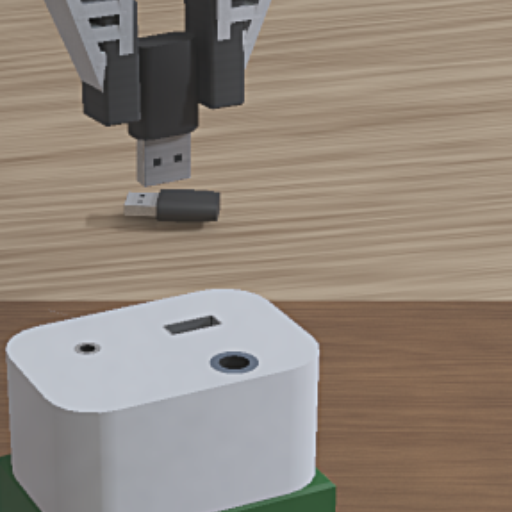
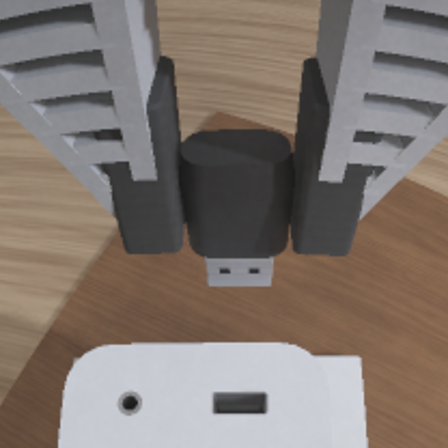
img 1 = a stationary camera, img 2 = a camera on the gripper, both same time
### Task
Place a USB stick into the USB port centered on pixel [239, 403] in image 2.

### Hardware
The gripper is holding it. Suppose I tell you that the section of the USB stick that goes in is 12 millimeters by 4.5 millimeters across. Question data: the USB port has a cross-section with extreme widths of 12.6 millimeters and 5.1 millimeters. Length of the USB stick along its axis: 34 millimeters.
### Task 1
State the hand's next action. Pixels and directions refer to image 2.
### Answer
Shift the USB stick 0.8 mm to the left and 15.8 mm nearer to the camera. Then guide it straight in.
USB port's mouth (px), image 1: (192, 325)
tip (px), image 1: (163, 179)
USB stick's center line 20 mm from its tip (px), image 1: (163, 98)
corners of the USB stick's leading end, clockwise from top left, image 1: (136, 181), (182, 172), (191, 178), (144, 187)
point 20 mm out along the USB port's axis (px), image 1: (192, 246)
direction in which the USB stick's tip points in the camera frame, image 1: [0.06, 0.88, 0.48]
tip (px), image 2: (239, 276)
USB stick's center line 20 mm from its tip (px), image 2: (237, 210)
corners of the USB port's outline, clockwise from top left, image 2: (213, 393), (266, 393), (266, 413), (213, 413)
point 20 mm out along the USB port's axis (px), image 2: (238, 373)
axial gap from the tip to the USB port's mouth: 30.7 mm
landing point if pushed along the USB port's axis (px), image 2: (241, 342)
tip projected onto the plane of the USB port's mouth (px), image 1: (164, 298)
